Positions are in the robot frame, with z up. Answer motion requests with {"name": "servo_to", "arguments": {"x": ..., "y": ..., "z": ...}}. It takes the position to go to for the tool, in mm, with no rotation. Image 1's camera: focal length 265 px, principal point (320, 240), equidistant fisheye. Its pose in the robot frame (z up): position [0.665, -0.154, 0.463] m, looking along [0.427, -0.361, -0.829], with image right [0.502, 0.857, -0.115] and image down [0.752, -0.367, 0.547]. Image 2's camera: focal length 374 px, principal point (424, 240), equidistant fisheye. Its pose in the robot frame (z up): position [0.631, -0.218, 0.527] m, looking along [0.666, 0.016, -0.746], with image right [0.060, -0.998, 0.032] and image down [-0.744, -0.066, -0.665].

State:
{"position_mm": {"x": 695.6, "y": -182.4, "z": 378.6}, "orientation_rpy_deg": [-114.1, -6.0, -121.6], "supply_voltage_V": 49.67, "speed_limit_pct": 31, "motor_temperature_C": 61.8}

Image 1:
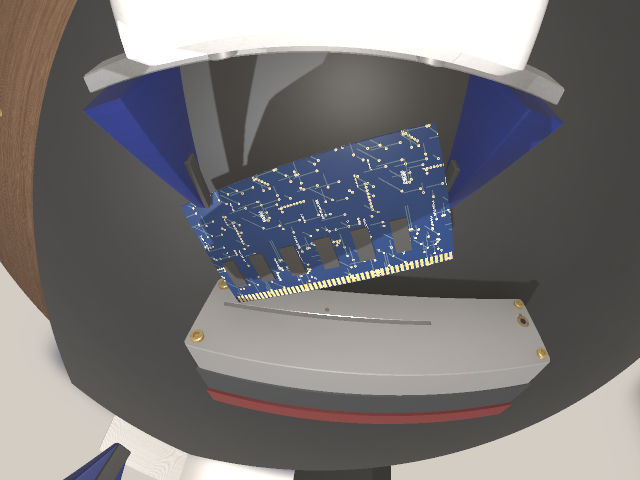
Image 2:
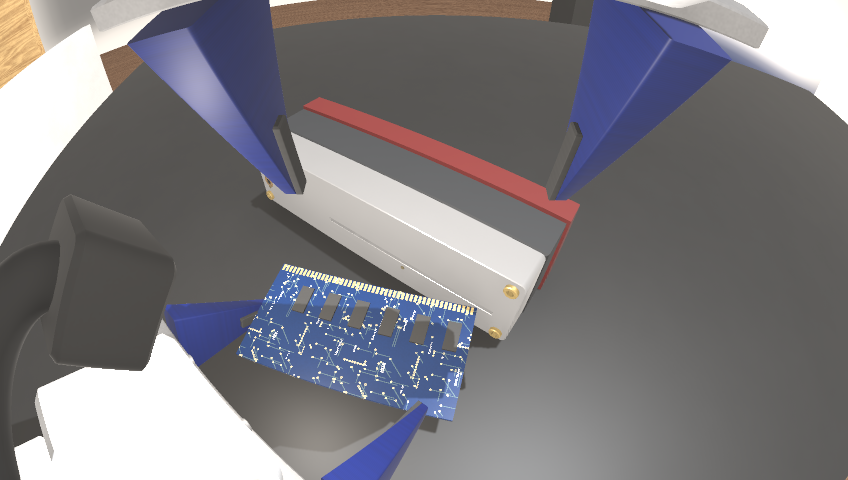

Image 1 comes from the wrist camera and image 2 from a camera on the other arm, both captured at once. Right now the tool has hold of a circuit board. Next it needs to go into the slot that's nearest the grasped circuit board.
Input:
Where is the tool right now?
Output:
{"x": 695.6, "y": -182.4, "z": 378.6}
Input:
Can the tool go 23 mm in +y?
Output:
{"name": "servo_to", "arguments": {"x": 695.6, "y": -159.4, "z": 378.6}}
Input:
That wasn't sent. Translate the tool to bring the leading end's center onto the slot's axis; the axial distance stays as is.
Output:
{"name": "servo_to", "arguments": {"x": 693.7, "y": -185.5, "z": 381.9}}
